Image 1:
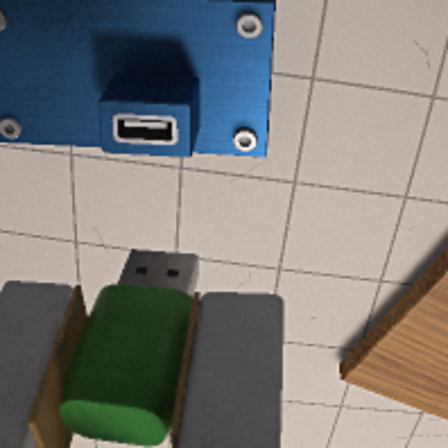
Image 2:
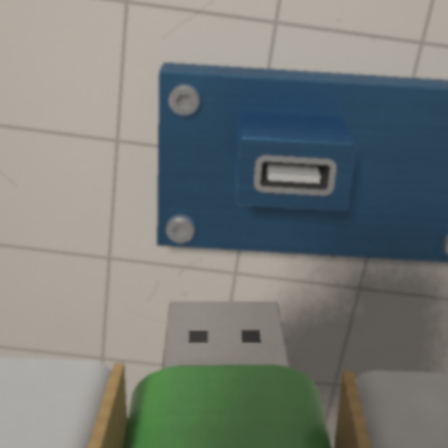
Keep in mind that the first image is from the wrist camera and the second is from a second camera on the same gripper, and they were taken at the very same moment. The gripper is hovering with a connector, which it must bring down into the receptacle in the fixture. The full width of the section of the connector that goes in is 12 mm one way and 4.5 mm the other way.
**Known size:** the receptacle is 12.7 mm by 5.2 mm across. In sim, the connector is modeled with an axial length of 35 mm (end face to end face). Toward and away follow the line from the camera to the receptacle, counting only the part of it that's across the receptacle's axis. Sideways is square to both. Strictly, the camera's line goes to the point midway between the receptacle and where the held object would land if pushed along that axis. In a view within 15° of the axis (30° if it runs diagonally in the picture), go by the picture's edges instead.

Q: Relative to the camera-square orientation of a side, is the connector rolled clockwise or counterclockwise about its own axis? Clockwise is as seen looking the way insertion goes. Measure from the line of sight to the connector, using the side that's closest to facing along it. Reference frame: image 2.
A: clockwise
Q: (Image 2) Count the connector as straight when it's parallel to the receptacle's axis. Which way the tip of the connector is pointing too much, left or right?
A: It points too much to the left.
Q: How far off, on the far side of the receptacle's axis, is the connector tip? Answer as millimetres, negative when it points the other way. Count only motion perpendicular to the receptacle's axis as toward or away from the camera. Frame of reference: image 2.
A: -3.9
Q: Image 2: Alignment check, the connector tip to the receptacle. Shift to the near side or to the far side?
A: far side
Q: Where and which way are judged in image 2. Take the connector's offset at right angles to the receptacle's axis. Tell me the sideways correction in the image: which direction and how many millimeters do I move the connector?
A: Right, 11.7 mm
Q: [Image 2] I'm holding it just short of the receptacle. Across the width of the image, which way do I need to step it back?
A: To the right.
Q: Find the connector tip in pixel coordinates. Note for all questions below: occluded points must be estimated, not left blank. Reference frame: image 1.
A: (165, 260)
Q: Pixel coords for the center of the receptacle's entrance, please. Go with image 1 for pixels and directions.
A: (144, 129)
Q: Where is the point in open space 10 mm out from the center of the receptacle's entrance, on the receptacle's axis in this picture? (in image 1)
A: (135, 151)
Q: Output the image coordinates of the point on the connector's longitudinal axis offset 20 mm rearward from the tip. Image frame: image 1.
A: (138, 343)
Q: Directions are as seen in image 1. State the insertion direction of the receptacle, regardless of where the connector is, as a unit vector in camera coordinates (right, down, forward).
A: [0.04, -0.57, 0.82]
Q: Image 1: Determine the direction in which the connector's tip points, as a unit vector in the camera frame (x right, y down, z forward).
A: [0.09, -0.56, 0.82]
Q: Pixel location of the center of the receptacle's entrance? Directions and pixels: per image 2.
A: (294, 175)
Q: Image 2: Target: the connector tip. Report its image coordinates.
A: (223, 316)
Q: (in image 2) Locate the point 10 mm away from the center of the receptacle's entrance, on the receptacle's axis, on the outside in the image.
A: (300, 201)
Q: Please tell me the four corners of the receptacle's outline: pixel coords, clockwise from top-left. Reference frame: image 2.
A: (261, 160), (330, 164), (327, 190), (259, 186)
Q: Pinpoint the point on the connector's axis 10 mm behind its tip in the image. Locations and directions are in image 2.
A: (225, 387)
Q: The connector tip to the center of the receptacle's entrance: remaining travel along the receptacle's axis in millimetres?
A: 42.6 mm
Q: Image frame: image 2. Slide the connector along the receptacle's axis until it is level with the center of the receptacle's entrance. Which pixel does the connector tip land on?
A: (230, 162)
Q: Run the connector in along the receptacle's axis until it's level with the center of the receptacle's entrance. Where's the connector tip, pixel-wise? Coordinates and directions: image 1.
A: (197, 140)
